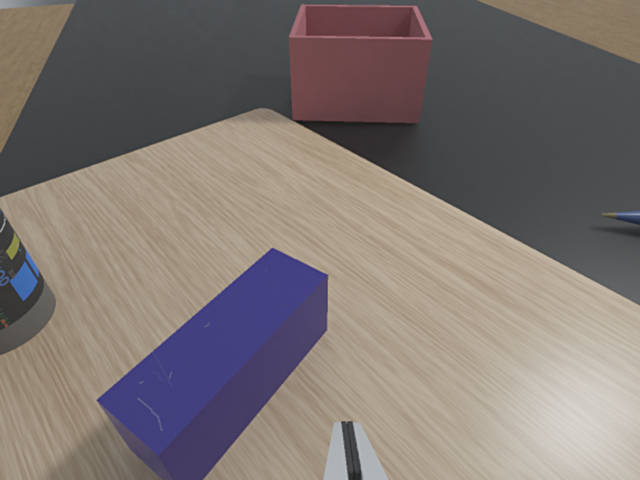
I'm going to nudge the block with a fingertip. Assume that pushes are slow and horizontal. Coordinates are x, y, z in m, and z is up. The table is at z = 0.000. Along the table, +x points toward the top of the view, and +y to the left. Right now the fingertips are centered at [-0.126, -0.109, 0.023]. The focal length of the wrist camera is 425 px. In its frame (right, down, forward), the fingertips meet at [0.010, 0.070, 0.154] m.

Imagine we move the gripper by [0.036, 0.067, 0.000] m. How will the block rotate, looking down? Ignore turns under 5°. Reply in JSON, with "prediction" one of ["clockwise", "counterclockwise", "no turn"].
{"prediction": "clockwise"}
